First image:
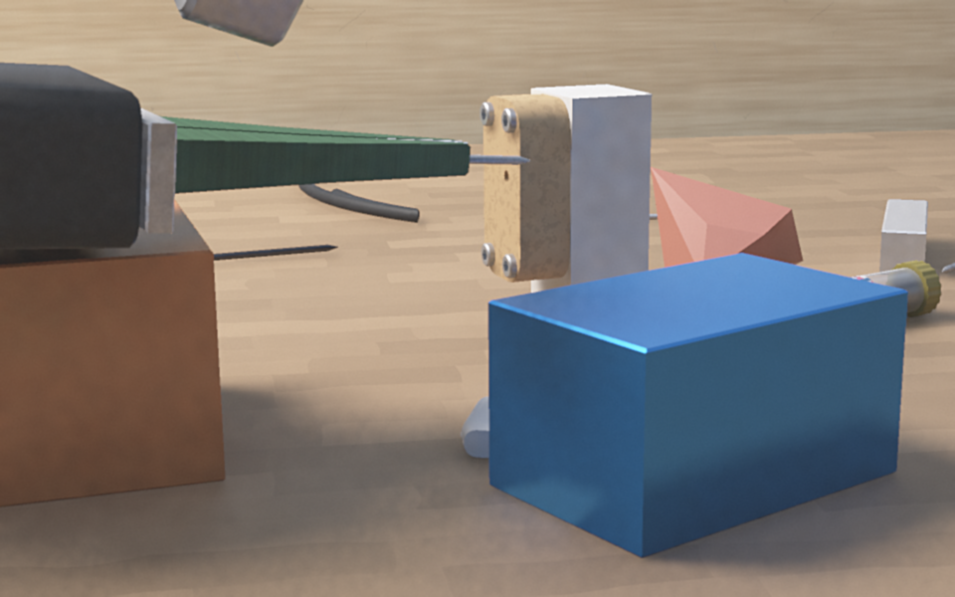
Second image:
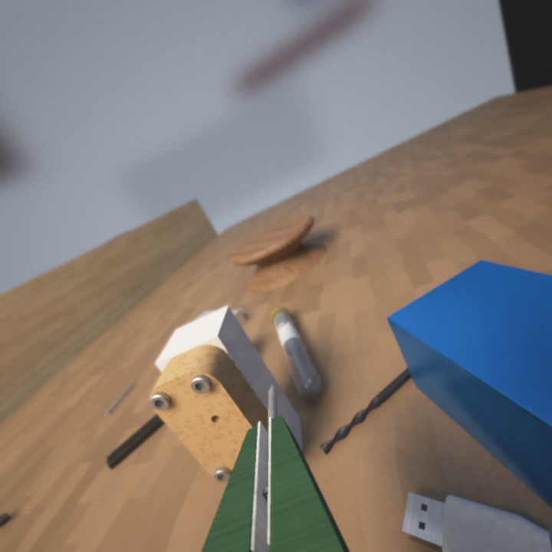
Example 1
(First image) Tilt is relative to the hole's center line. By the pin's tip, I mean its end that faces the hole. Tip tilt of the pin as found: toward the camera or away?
As found, the tip is tilted 5° away from the camera.
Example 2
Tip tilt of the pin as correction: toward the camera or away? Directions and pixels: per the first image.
As correction, the tip should be tilted 5° toward the camera.
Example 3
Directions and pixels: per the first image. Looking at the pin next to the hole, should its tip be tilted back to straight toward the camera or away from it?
Its tip should be tilted back toward the camera.
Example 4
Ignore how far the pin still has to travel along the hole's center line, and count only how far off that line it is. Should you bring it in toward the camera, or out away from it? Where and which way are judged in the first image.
Out away from it
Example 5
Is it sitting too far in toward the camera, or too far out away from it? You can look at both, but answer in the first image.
Too far in toward the camera
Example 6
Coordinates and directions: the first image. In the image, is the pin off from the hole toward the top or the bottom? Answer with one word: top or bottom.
top
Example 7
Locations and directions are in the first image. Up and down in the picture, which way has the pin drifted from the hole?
Up
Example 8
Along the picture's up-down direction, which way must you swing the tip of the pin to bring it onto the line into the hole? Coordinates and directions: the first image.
Upward
